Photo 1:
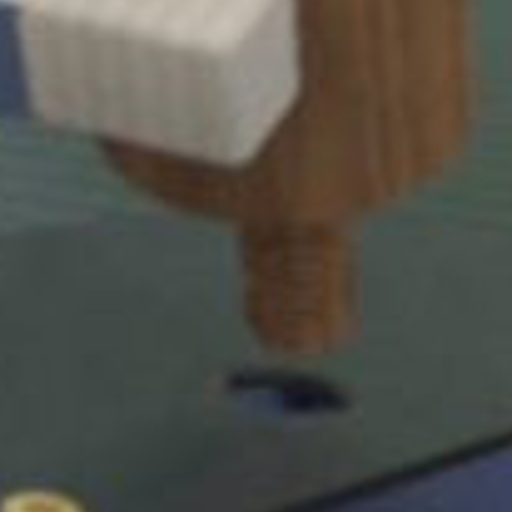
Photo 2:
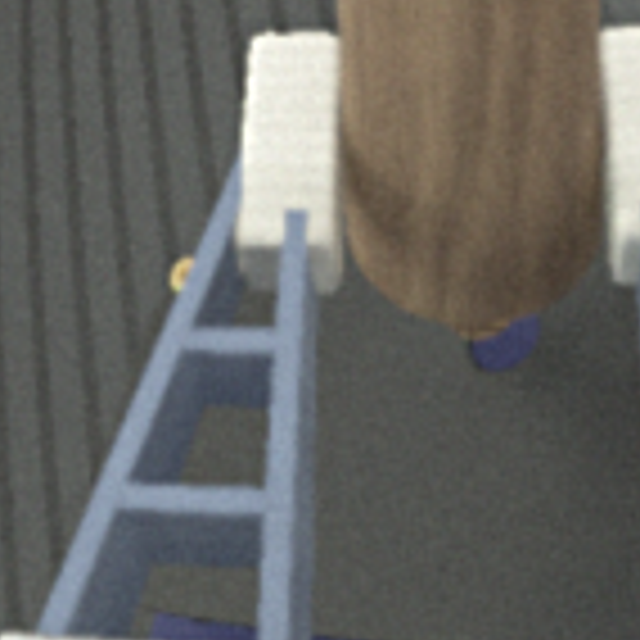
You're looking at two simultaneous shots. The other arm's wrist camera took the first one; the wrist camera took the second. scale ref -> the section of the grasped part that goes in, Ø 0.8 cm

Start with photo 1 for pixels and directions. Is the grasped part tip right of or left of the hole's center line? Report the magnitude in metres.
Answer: Right, 0.0002 m
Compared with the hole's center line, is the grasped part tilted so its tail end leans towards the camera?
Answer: Yes
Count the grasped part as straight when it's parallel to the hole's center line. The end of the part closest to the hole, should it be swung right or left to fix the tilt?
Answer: It should be swung left.
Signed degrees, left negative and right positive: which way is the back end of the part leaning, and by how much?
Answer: -10.5°
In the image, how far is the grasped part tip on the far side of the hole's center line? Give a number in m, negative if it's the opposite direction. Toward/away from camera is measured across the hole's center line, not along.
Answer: -0.0003
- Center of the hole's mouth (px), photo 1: [286, 389]
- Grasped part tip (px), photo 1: [301, 321]
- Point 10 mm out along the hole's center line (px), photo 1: [310, 258]
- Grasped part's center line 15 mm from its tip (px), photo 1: [289, 159]
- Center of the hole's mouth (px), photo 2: [500, 332]
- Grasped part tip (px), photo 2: [478, 309]
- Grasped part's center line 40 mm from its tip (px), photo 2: [471, 91]
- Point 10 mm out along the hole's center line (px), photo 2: [454, 294]
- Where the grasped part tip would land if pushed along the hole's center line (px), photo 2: [502, 329]
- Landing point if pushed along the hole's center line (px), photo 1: [288, 391]
